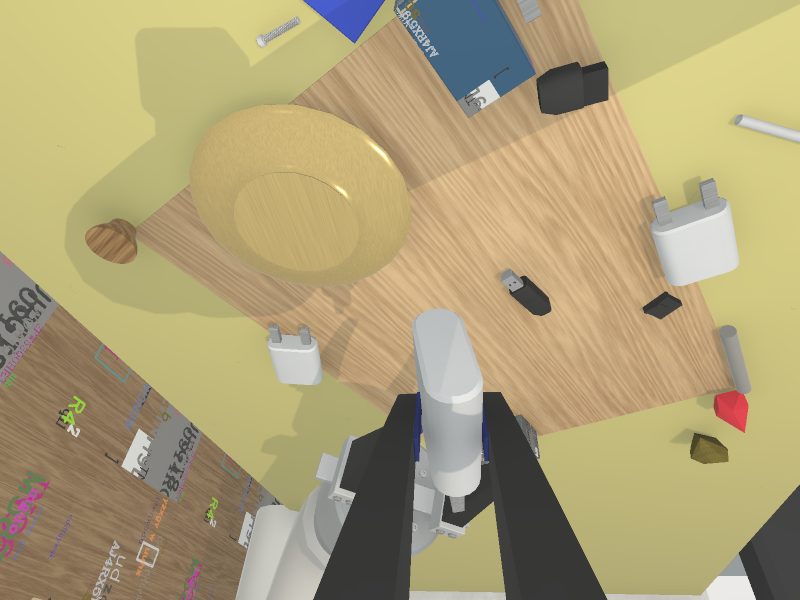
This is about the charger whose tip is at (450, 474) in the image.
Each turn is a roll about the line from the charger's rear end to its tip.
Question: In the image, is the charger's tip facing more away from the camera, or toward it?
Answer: Away
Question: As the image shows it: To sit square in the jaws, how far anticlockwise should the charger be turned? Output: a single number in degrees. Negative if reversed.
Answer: -10
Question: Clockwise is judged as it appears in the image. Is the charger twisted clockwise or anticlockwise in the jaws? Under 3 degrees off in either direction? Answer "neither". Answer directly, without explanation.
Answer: Anticlockwise
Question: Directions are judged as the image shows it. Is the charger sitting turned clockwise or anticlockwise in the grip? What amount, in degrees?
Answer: 10 degrees anticlockwise
